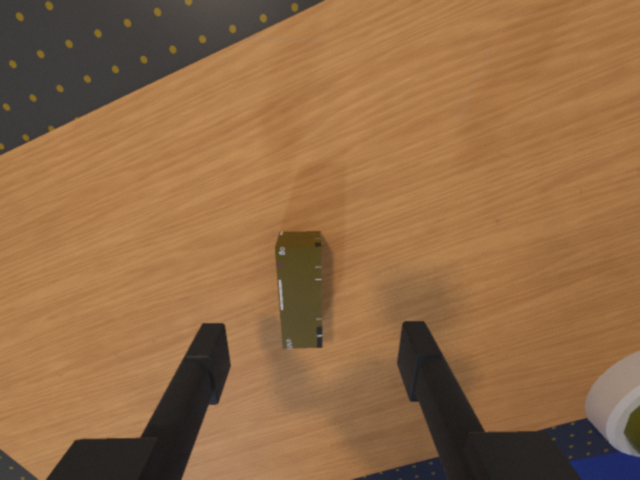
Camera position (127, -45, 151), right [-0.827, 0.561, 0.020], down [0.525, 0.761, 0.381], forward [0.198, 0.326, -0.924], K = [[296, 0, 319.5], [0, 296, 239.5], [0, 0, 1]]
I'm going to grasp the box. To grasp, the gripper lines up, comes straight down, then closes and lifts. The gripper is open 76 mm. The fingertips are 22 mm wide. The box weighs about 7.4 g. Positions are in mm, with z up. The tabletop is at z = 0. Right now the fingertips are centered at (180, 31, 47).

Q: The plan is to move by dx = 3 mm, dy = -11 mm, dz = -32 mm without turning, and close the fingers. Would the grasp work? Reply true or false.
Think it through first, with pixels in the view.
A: Open fingertips: (227, 291) and (369, 290)
Their height above the table: 15 mm
Way in: clear.
The fingers overlap it by 6 mm from their tips.
Width at the pads: 22 mm
Once gripped, the pads press on it head-on.
Weight: about 7.4 g
Center of mass: (301, 290), 2 mm horizontally from the middle of where it's gripped
The pads can hold that.
Answer: true
